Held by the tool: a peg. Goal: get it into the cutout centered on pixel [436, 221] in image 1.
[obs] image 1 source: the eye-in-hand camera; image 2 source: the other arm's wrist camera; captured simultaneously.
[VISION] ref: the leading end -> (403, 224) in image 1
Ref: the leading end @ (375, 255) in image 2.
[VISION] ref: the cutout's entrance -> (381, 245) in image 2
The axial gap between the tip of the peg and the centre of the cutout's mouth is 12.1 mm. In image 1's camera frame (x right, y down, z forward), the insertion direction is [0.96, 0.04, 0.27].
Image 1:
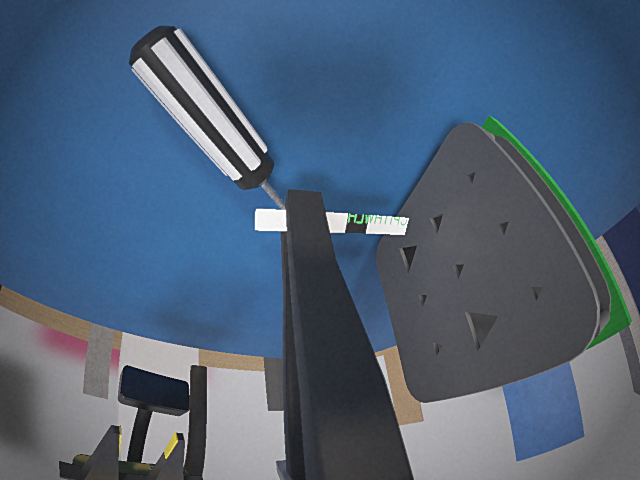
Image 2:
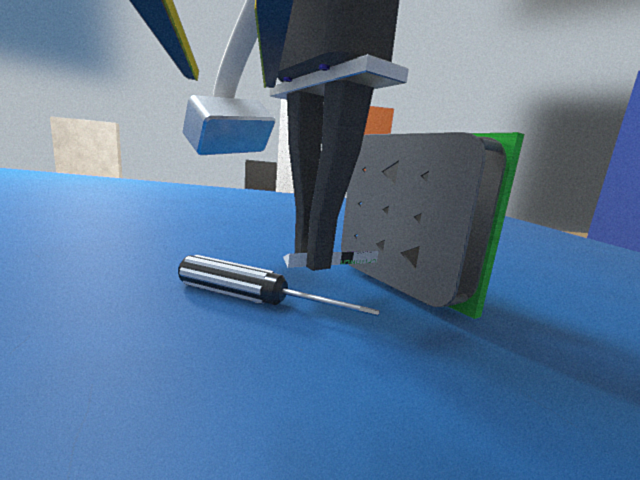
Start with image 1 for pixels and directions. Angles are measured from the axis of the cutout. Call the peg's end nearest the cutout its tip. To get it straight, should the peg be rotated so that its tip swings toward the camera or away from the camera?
Toward the camera

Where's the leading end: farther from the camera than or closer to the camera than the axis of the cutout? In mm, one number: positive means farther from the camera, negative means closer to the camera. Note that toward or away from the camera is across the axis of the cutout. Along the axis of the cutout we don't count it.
9

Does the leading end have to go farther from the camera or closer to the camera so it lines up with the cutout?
Closer
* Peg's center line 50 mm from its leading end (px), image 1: (294, 219)
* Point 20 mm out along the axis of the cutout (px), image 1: (400, 218)
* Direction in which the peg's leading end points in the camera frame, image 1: [0.95, 0.02, 0.32]
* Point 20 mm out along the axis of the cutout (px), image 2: (358, 247)
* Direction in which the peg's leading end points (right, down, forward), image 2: [0.84, -0.02, 0.54]
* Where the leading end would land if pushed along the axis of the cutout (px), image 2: (388, 254)
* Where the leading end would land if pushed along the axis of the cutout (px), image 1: (424, 226)

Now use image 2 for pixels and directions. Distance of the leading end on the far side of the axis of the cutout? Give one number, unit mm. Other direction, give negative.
-6

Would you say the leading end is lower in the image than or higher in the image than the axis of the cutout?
Lower

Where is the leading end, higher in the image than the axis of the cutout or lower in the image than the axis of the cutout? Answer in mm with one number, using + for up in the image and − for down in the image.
-6
